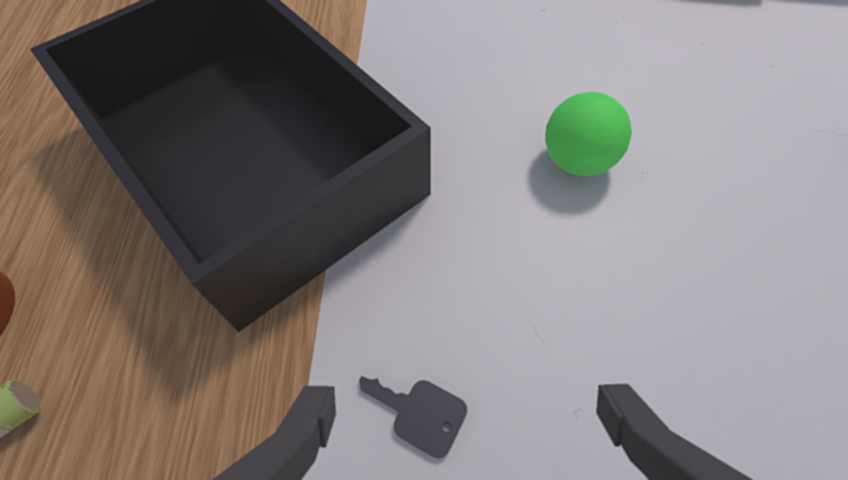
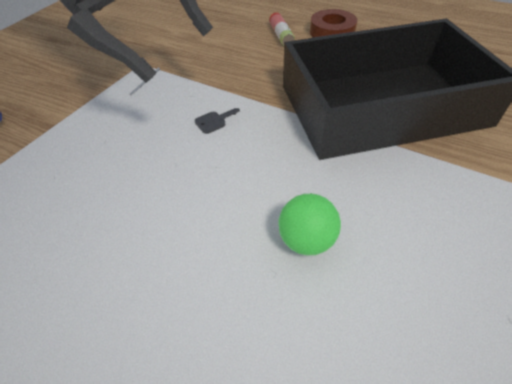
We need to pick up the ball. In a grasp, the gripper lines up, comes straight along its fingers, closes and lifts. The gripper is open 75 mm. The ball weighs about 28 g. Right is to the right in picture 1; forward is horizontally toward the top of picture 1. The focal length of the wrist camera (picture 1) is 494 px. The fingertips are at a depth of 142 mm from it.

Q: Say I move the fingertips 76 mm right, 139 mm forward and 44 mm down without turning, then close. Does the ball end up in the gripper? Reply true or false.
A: false
